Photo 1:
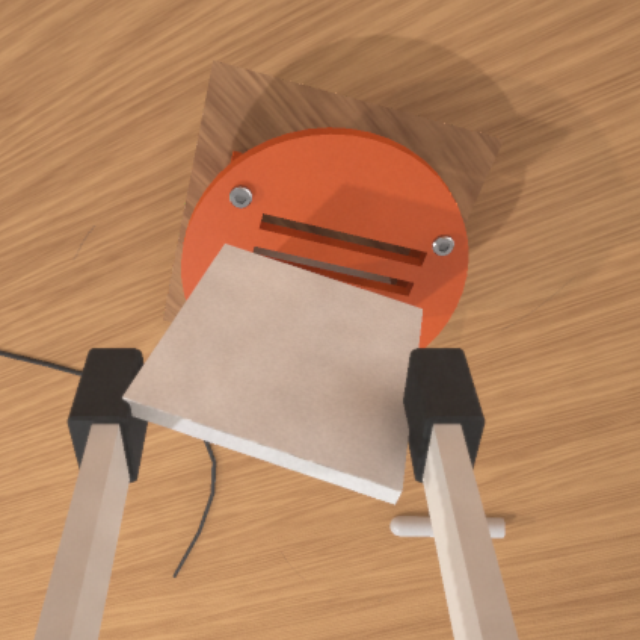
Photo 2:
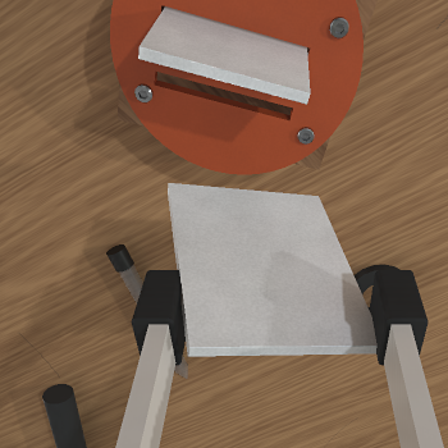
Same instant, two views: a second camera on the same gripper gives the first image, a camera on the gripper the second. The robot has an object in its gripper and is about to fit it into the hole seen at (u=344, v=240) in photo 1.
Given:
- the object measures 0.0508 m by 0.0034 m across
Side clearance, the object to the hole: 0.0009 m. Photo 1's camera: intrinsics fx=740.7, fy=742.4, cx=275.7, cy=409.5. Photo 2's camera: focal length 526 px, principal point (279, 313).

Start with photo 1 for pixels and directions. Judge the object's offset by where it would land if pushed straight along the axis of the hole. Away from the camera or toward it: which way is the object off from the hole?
toward
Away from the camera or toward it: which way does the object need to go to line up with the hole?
away
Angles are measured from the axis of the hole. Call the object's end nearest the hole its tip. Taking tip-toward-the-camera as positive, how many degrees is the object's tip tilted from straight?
-7.0 degrees
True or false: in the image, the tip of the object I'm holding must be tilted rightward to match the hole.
False
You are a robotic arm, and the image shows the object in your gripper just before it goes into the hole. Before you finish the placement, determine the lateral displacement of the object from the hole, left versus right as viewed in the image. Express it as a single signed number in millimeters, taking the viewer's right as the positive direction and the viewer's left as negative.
-7.7 mm
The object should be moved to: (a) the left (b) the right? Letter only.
b
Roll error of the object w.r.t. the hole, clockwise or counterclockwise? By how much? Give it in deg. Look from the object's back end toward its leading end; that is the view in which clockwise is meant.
Counterclockwise, 1.0°
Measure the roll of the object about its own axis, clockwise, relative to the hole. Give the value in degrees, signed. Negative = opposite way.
-1.0
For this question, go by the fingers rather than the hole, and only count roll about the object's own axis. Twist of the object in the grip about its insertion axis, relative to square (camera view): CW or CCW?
CW
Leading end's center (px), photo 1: (321, 281)
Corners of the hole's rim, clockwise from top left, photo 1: (263, 213), (427, 252), (421, 266), (258, 228)
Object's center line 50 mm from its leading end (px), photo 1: (279, 396)
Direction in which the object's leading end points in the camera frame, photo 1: [0.21, -0.57, 0.79]
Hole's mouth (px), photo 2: (224, 96)
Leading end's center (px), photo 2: (246, 193)
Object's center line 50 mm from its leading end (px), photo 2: (277, 301)
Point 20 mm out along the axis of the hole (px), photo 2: (219, 119)
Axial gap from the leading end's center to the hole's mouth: 46.9 mm
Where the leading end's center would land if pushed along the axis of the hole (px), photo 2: (253, 131)
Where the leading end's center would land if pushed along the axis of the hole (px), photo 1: (311, 198)
